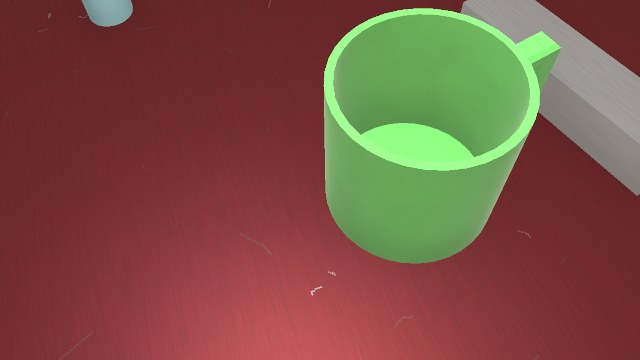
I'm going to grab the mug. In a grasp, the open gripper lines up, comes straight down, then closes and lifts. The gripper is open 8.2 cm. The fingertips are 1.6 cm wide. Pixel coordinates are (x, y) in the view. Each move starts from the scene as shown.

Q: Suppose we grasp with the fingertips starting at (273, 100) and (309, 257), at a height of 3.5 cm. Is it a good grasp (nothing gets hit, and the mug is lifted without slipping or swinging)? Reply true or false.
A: false

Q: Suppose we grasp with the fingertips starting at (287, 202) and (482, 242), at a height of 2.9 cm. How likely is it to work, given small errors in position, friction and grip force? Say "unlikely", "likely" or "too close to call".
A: unlikely

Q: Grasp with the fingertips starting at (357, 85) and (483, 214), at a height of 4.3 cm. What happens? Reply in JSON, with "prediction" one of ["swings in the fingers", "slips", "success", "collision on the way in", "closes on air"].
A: {"prediction": "collision on the way in"}

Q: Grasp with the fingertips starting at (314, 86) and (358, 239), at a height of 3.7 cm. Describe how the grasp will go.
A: It slips out as the fingers close.

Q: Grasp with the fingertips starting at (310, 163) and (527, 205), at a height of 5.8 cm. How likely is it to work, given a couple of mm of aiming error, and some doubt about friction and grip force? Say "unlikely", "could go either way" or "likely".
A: unlikely

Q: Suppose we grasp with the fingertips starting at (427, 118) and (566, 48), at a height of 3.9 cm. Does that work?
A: Yes

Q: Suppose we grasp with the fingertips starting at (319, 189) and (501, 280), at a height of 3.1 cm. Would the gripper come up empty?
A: Yes.
